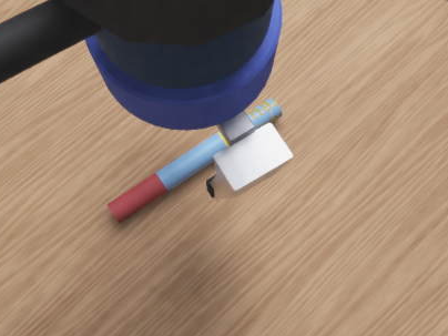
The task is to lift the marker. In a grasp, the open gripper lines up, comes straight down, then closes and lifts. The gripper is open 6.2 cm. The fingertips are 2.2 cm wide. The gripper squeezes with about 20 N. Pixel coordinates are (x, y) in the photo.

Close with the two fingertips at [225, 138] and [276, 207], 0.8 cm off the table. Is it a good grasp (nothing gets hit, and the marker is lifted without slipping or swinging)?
No
